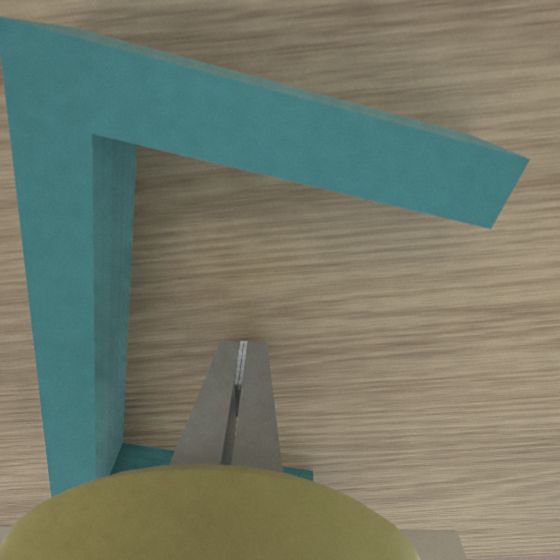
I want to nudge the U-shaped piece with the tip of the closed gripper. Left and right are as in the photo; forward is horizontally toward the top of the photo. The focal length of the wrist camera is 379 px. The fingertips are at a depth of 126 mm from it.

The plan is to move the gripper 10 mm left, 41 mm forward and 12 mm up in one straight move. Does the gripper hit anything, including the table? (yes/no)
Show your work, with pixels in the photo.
Path of the gripper's tip: [244, 357] to [193, 268]
Height above the table: 5 mm to 17 mm
Nothing is in the way.
Answer: no
